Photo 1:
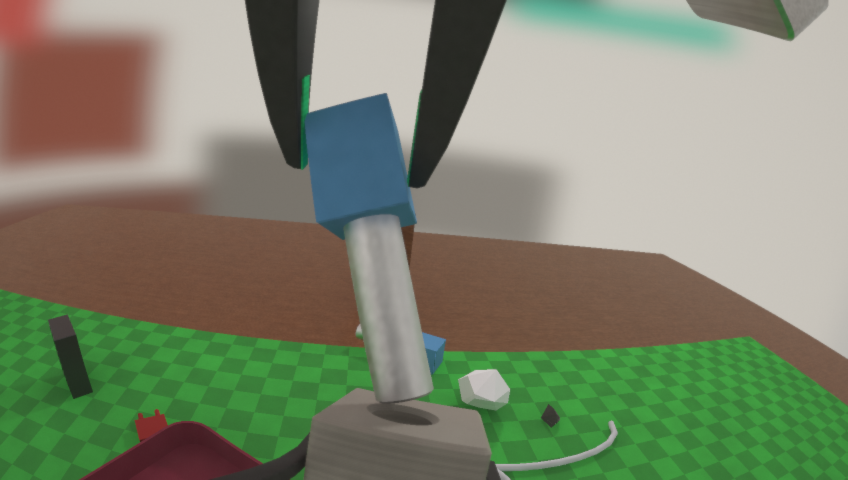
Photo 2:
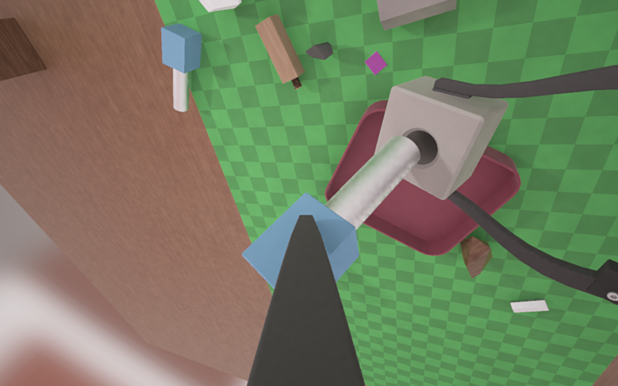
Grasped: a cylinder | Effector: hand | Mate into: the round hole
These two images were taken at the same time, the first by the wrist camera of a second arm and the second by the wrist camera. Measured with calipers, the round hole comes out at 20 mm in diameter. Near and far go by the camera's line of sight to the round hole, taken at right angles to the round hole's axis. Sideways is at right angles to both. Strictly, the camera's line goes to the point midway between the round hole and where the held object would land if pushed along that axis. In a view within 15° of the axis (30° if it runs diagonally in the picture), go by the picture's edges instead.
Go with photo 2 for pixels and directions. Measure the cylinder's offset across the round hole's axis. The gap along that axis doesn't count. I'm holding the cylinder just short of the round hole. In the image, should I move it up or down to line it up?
down
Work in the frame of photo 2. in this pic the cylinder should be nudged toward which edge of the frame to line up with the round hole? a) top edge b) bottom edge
b
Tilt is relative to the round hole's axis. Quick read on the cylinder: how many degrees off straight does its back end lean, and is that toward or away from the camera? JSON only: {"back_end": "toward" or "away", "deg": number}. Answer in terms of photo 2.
{"back_end": "away", "deg": 17}
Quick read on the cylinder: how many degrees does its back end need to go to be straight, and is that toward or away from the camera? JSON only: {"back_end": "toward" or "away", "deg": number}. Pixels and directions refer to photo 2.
{"back_end": "toward", "deg": 17}
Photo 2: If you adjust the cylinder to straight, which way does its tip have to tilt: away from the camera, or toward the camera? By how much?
Away from the camera, 17 degrees
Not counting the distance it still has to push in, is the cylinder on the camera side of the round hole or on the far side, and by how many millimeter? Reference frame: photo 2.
On the far side, 3.7 mm.
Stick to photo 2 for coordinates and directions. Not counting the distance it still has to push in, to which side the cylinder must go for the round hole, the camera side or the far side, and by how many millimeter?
To the camera side, 3.7 mm.
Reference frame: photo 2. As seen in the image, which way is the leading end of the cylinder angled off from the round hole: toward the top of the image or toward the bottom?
top
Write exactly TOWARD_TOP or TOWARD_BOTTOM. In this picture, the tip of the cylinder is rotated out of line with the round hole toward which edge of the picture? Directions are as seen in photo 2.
TOWARD_TOP
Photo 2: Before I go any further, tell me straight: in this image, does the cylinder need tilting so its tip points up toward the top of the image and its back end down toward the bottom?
No
